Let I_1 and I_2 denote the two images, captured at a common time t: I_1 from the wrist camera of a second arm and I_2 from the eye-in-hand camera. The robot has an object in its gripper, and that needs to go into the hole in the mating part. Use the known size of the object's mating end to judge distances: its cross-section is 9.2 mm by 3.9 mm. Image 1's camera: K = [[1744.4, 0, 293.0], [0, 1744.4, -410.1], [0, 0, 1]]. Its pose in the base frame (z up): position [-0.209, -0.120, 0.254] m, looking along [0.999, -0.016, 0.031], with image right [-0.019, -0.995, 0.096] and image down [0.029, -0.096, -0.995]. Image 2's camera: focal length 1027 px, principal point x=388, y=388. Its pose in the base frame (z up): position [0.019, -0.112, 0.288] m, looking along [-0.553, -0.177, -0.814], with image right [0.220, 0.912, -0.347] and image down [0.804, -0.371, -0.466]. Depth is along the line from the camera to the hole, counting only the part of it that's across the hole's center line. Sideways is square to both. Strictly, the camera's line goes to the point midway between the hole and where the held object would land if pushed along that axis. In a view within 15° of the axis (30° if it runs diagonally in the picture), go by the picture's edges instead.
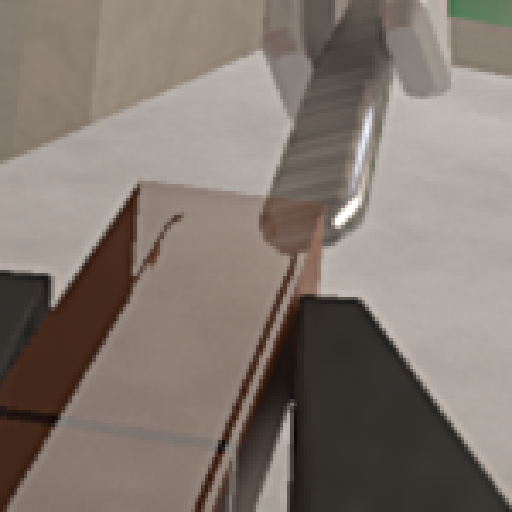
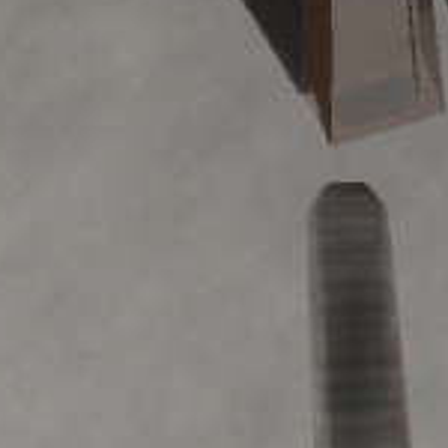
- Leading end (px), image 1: x=306, y=237
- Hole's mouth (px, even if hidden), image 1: x=227, y=250
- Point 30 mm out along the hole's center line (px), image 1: x=289, y=124
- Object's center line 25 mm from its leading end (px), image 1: x=335, y=132
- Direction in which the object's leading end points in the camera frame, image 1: [-0.12, 0.03, -0.99]
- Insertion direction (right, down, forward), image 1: [-0.16, 0.02, -0.99]
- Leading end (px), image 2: x=345, y=189
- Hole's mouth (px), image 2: x=374, y=101
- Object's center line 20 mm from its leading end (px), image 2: x=354, y=325
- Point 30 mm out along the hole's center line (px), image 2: x=384, y=301
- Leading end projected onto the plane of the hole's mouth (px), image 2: x=344, y=128
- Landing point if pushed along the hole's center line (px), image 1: x=286, y=289

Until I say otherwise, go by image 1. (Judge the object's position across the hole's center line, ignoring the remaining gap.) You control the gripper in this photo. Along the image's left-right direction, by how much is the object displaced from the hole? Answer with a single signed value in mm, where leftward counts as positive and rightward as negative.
-5.3 mm

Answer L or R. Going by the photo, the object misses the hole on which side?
R

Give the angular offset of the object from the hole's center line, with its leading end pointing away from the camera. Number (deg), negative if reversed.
0

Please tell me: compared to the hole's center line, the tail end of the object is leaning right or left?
Left

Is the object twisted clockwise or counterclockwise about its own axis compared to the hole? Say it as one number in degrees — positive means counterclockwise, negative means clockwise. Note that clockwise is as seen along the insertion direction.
-20

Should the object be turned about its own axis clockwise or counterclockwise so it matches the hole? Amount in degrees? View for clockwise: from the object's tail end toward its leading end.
20 deg counterclockwise

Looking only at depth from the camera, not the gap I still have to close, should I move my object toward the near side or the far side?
Toward the near side.

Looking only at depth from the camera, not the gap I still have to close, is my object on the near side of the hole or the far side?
It's on the far side.
